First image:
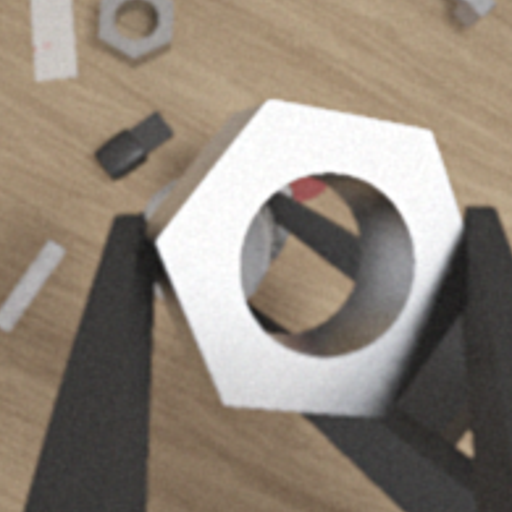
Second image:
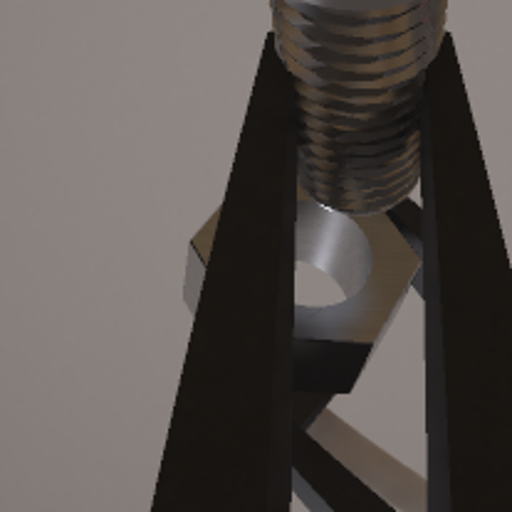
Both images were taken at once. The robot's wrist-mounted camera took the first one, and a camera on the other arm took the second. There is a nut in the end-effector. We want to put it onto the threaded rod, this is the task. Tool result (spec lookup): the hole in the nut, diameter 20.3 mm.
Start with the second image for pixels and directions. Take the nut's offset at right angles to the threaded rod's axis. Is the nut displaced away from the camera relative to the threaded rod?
No
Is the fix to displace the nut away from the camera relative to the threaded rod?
Yes
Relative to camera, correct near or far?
Far
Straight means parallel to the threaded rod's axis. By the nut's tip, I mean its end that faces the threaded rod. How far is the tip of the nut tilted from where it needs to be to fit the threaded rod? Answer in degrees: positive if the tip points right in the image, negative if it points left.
+13°
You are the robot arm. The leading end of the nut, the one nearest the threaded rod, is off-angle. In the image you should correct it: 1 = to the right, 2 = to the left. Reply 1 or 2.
2
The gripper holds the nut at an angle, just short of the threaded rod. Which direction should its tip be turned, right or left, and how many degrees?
Left, 13 degrees
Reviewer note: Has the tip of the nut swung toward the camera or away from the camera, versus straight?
The tip has swung 12° away from the camera.
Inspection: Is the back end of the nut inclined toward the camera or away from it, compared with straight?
The back end is inclined 12° toward the camera.
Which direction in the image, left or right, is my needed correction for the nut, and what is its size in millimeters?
Right, 8.3 mm
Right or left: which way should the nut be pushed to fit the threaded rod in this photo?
It should be pushed to the right.
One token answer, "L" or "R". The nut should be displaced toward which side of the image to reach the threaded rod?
R
